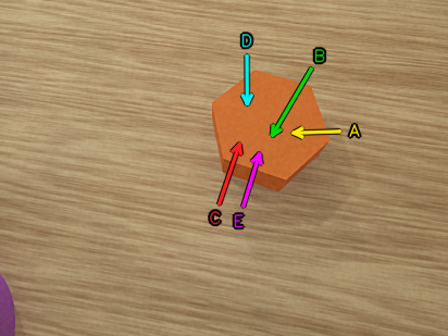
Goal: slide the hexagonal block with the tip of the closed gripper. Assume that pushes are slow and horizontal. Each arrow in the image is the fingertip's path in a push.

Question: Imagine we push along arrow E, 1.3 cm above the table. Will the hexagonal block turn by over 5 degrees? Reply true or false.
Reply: false
